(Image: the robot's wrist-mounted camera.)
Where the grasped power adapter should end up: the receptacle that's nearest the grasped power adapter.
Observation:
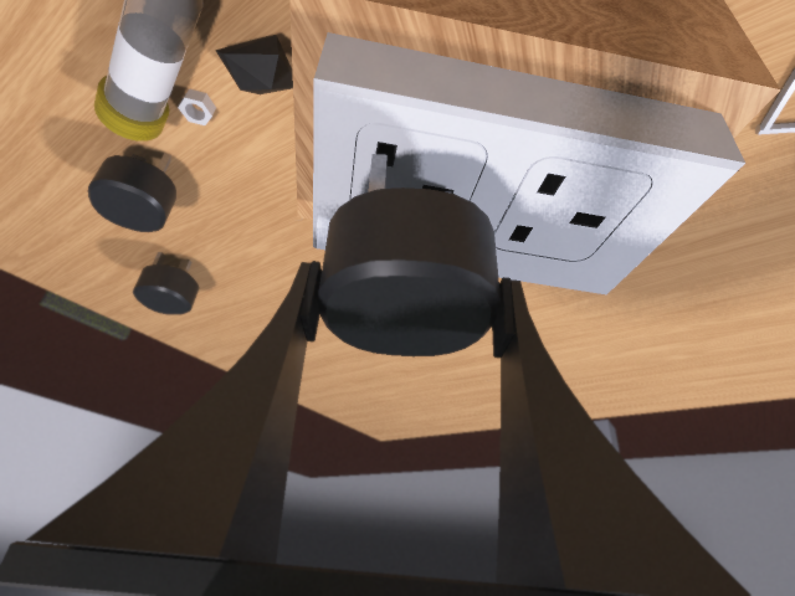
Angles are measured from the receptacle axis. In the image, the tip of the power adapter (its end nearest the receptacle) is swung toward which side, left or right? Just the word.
left

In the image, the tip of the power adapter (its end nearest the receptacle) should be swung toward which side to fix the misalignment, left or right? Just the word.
right

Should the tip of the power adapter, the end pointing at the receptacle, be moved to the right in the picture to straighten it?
Yes

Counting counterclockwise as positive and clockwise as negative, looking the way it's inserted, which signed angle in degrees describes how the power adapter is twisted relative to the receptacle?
7°

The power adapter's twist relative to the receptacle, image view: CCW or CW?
CCW

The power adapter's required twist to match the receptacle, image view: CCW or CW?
CW
